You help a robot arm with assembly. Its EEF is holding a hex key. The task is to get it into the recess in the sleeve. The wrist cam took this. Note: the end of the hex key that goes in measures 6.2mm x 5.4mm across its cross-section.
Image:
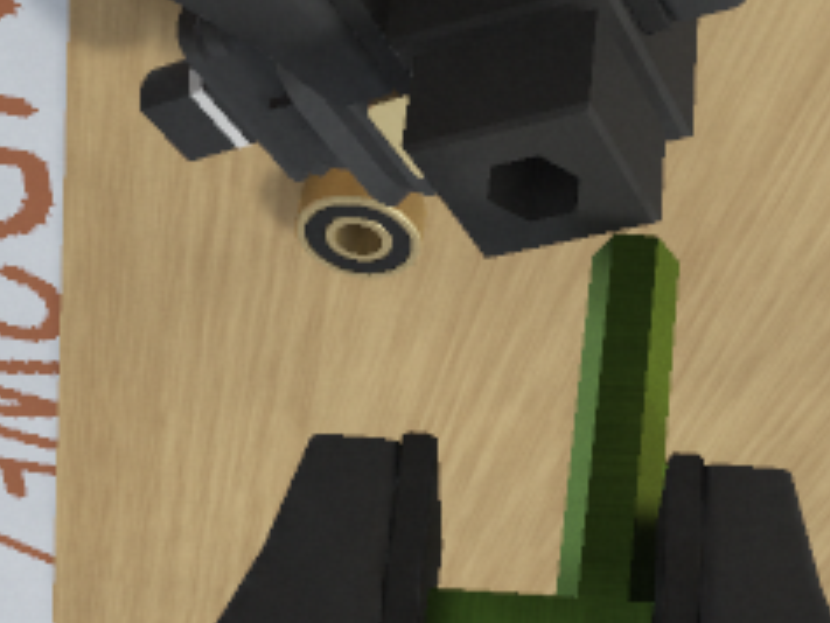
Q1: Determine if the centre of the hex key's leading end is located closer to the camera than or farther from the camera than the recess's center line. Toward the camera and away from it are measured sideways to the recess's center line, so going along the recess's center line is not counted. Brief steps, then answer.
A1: Tip at (636, 255), recess at (533, 189)
Gap along the axis ≈ 0.9 mm
Pushed straight in, it lands at (636, 245)
Its miss has a component of 46.2 px farther from the camera
Scale that way ≈ 9.09 px/mm
Offset = 46.2 / 9.09 = 5.1 mm
So: farther
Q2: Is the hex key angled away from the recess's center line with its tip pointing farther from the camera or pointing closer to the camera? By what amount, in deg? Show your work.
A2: If it were straight, the hex key would be seen about 53° from end-on
It's seen about 51° from end-on
Its rear end leans 53 - 51 = 2° closer to the camera, so its tip points farther from the camera
So: farther, 2°
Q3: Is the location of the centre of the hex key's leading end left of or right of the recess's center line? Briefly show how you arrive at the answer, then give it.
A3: Tip at (636, 255), recess at (533, 189)
Gap along the axis ≈ 0.9 mm
Pushed straight in, it lands at (636, 245)
Its miss has a component of 107.1 px right
Scale that way ≈ 14.43 px/mm
Offset = 107.1 / 14.43 = 7.4 mm
So: right
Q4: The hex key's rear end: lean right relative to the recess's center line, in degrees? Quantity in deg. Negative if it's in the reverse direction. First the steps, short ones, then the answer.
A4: Tip at (636, 255)
20 mm back along its center line: (614, 496)
If it were straight, that would be at (621, 502)
The difference has a component of 7.6 px left
At about 15.37 px/mm, that's 7.6 / 15.37 = 0.5 mm
Its rear end leans asin(0.5 / 20) = 1° that way, so its tip points right
So: -1
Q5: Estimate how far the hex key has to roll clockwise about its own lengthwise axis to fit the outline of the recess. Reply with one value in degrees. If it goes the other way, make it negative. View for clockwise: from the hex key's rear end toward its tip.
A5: -22
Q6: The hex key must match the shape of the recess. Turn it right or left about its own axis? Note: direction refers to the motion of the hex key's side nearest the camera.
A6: left
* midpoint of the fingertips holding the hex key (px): (549, 498)
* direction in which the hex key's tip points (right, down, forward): [0.07, -0.87, 0.50]
